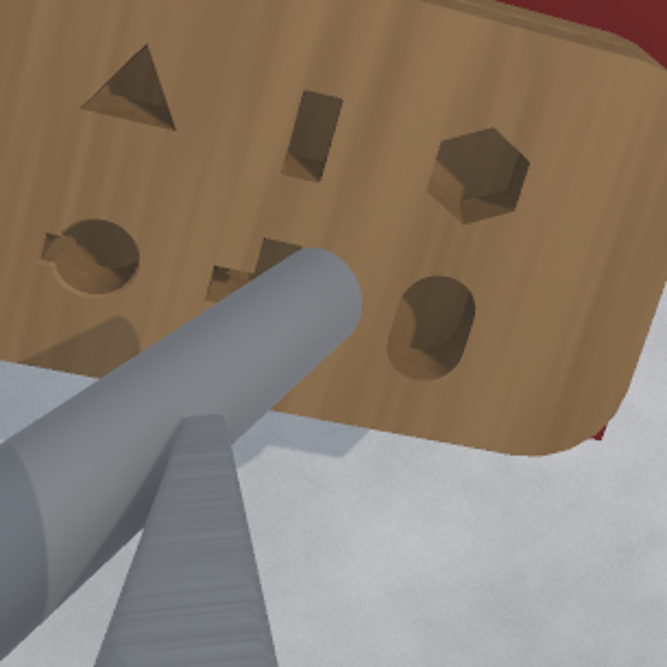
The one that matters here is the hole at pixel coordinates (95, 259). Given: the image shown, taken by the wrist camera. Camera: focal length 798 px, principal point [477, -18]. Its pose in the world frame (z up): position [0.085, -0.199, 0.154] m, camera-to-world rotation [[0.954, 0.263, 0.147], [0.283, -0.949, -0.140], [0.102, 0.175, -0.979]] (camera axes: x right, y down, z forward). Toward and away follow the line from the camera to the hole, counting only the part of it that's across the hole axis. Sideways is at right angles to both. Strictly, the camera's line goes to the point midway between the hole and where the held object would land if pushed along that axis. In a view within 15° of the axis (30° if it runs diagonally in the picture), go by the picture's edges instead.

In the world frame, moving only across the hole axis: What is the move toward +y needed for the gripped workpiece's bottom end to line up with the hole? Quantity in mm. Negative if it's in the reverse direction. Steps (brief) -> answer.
Move to the right ≈ -25.3 mm, along [0.99, -0.17, 0.00]
Move further from the camera ≈ 26.6 mm, along [-0.17, -0.99, 0.00]
y: -25.3 × -0.17 + 26.6 × -0.99 = -22.0 mm
Answer: -22.0
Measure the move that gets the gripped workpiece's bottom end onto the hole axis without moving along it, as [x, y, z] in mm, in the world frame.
[-29.5, -21.8, 0.0]
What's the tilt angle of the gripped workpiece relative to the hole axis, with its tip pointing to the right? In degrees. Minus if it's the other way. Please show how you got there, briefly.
Tip at [318, 296]
30 mm back along its center line: [81, 481]
If it were straight, that would be at [275, 555]
The difference has a component of 202.6 px to the left
At about 15.33 px/mm, that's 202.6 / 15.33 = 13.2 mm
Its rear end leans asin(13.2 / 30) = 26° that way, so its tip points to the right
Answer: 26
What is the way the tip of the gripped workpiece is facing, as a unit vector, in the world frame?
[0.45, 0.00, -0.89]
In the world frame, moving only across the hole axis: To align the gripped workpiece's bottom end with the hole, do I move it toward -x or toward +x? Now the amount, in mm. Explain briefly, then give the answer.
Move to the right ≈ -25.3 mm, along [0.99, -0.17, 0.00]
Move further from the camera ≈ 26.6 mm, along [-0.17, -0.99, 0.00]
x: -25.3 × 0.99 + 26.6 × -0.17 = -29.6 mm
Answer: -x, 29.6 mm
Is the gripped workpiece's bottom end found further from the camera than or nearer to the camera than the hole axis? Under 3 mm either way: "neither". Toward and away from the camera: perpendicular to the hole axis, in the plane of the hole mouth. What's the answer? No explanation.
nearer
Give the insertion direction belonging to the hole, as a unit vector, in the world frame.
[0.00, 0.00, -1.00]
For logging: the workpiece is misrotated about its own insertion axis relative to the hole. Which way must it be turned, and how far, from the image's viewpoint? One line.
clockwise 17 degrees
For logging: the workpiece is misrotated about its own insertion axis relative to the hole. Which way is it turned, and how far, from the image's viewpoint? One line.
counterclockwise 17 degrees
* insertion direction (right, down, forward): [-0.10, -0.18, 0.98]
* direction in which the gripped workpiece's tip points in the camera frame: [0.33, -0.04, 0.94]
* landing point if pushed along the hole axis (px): [340, 165]
